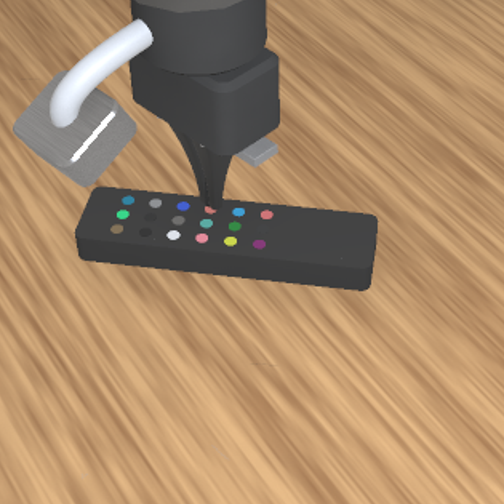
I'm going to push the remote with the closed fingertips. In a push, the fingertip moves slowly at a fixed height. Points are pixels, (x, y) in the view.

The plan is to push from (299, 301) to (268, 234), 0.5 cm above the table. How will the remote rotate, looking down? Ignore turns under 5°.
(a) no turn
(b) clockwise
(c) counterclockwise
c
